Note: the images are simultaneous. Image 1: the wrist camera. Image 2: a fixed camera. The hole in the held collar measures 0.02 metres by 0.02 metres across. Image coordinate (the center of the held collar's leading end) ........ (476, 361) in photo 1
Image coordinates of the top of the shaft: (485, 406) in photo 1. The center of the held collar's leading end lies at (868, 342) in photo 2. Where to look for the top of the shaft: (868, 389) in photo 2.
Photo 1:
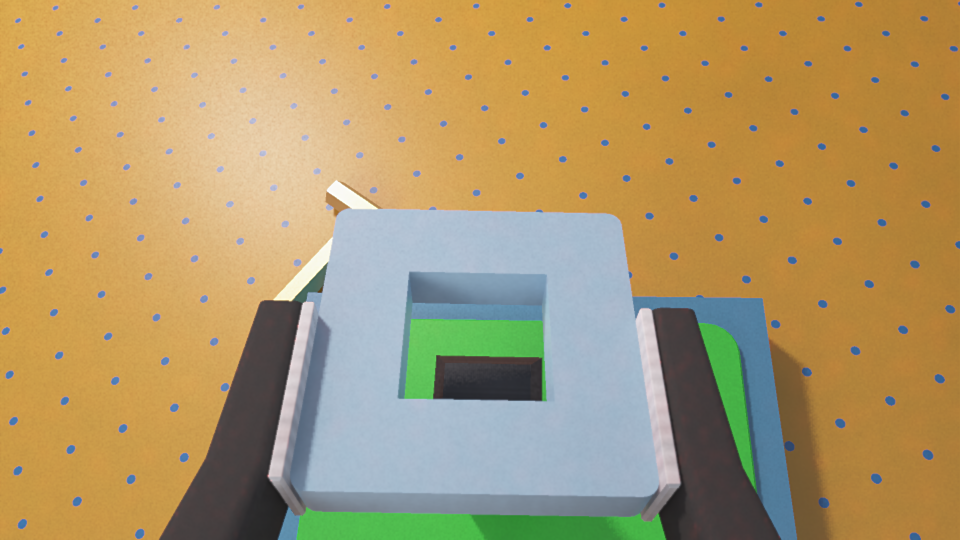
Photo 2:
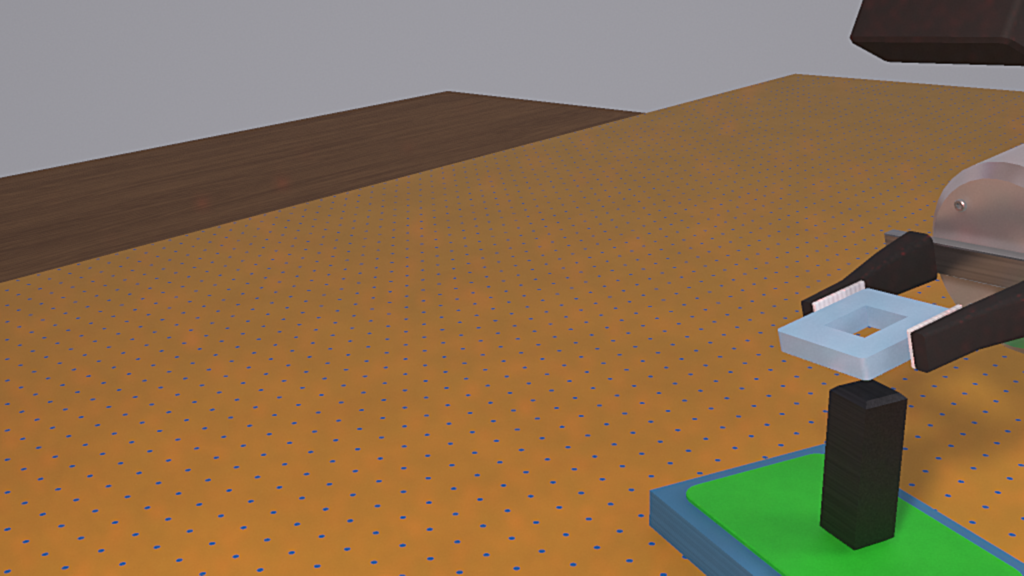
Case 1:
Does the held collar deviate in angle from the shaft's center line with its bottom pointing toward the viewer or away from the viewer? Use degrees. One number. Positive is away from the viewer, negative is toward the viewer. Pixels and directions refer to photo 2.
4

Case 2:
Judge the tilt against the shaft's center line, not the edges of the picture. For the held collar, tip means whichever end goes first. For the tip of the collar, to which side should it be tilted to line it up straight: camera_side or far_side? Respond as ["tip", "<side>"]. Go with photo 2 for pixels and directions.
["tip", "camera_side"]

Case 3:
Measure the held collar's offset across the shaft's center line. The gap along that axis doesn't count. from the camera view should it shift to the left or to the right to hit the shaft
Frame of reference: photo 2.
to the right

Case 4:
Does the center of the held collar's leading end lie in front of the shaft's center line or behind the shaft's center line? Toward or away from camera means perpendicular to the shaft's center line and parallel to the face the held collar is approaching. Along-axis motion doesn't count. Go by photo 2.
In front

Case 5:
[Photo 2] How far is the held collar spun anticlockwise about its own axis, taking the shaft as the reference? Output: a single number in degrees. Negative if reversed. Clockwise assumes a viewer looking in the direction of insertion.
2

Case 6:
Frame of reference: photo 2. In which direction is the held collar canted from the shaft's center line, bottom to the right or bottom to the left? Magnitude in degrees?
12 deg right

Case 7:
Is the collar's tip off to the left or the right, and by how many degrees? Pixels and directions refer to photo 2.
The right, 12°
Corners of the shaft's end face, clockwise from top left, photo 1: (445, 362), (530, 364), (529, 452), (438, 449)
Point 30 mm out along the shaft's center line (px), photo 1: (469, 349)
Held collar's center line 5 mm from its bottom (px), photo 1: (476, 344)
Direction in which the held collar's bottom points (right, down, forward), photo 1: [-0.02, 0.59, 0.81]
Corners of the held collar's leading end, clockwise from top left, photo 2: (778, 351), (869, 308), (962, 333), (867, 382)
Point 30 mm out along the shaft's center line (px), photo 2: (875, 310)
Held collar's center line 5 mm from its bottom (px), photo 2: (866, 329)
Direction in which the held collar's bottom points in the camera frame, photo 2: [0.24, 0.92, 0.31]
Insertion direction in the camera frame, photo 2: [0.02, 0.95, 0.32]
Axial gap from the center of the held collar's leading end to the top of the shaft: 18.3 mm
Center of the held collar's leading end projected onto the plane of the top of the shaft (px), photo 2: (864, 390)
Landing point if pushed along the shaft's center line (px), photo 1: (485, 394)
